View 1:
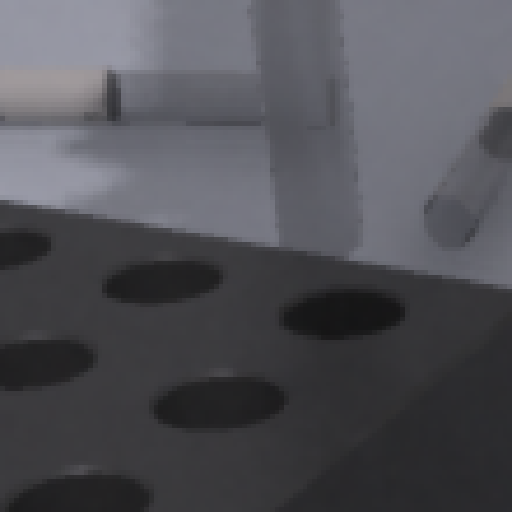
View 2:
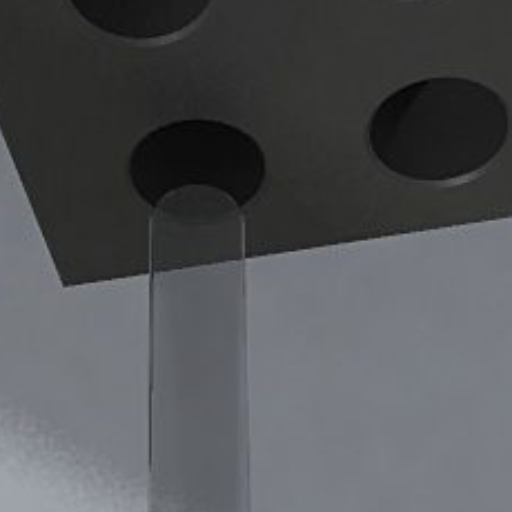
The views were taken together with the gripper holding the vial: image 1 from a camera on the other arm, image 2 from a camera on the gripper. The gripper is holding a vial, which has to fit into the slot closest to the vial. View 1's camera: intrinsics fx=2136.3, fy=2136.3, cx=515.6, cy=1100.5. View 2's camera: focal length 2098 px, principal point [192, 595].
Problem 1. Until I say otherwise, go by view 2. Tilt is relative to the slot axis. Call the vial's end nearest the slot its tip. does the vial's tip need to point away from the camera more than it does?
no
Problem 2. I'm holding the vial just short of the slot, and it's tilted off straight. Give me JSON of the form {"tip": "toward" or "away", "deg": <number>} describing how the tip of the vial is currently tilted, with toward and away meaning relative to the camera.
{"tip": "away", "deg": 2}
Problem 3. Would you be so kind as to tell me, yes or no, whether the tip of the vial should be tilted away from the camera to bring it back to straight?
No
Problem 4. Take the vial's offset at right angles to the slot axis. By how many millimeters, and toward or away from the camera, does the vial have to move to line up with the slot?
1.9 mm away from the camera.
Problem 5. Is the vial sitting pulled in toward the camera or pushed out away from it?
Pulled in toward the camera, 1.9 mm.
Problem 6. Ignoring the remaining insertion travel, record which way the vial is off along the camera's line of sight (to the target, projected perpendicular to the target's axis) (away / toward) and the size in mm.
Toward, 1.9 mm
